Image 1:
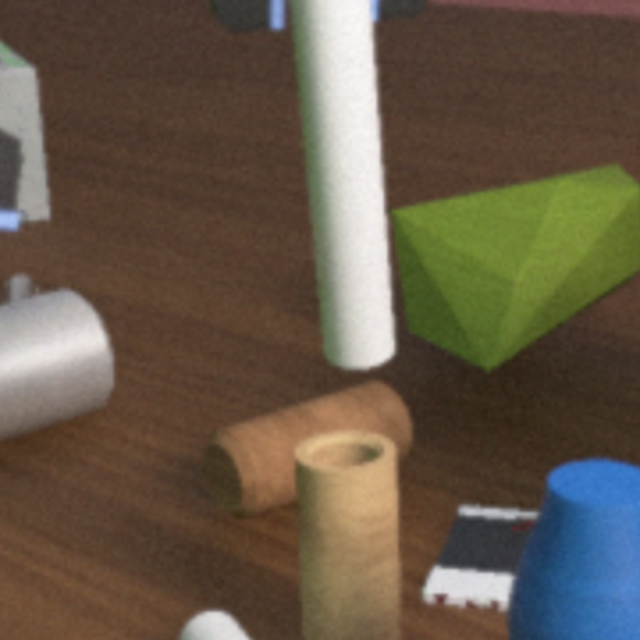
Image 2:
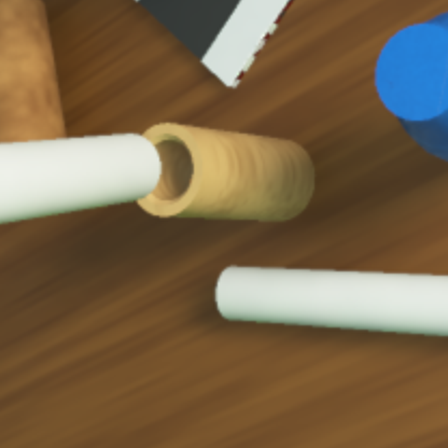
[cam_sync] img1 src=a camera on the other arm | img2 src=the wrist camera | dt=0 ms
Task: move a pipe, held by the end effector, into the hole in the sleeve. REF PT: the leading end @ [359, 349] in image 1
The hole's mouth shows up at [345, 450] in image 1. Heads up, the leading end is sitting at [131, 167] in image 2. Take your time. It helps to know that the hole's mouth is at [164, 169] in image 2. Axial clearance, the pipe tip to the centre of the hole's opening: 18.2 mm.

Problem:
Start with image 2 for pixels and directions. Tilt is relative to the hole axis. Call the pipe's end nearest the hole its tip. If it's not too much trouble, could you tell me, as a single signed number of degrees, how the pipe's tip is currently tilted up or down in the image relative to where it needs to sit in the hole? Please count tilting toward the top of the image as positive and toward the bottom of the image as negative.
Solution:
+6°

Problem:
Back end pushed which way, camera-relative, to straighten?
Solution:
Away from the camera.

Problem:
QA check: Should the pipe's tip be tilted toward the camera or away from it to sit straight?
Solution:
The tip should be tilted 10° toward the camera.

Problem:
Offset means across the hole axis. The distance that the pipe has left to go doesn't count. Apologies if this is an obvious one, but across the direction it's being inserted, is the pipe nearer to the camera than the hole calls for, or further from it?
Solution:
nearer

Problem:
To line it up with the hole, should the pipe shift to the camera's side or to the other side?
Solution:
the other side
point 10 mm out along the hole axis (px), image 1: [342, 386]
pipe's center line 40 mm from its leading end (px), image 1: [336, 74]
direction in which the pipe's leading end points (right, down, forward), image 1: [0.10, 0.86, 0.50]
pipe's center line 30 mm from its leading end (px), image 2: [8, 182]
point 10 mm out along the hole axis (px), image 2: [124, 166]
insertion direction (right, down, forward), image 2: [0.62, 0.04, 0.78]
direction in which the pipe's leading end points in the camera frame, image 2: [0.49, -0.08, 0.87]
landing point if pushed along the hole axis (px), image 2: [204, 173]
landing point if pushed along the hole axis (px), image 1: [363, 471]
